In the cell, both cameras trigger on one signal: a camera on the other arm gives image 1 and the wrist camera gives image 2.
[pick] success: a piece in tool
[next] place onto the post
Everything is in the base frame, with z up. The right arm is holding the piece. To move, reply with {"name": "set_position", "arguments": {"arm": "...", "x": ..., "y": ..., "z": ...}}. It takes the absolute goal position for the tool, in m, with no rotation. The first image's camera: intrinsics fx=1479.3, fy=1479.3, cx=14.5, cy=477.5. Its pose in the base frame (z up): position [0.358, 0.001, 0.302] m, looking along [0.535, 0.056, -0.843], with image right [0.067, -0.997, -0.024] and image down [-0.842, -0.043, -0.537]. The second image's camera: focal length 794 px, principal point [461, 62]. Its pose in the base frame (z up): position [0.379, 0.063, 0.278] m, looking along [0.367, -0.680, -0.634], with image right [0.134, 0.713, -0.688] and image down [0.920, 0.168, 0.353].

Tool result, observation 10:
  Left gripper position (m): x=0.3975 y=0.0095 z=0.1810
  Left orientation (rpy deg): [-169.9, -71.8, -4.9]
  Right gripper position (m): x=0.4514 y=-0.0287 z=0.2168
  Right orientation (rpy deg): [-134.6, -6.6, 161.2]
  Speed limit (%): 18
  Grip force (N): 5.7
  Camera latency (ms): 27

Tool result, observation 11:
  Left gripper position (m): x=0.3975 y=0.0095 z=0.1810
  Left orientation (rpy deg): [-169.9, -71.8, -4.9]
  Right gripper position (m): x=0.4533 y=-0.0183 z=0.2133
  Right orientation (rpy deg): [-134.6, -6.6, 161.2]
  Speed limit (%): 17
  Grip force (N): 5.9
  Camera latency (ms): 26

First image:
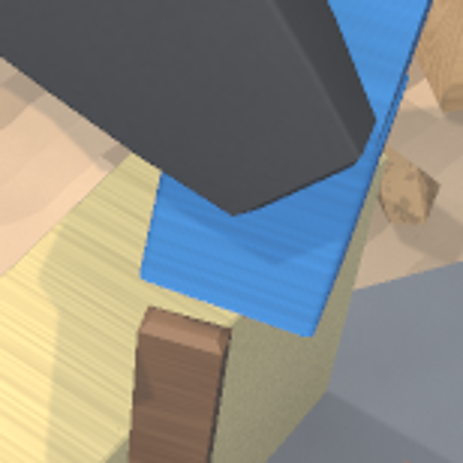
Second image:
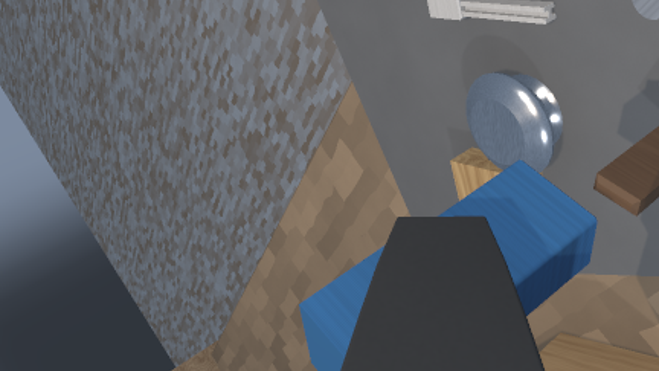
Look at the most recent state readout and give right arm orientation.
[-134.6, -6.6, 161.2]
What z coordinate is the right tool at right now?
0.2133 m
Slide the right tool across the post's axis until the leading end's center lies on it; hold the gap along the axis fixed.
{"name": "set_position", "arguments": {"arm": "right", "x": 0.4547, "y": -0.0137, "z": 0.2133}}
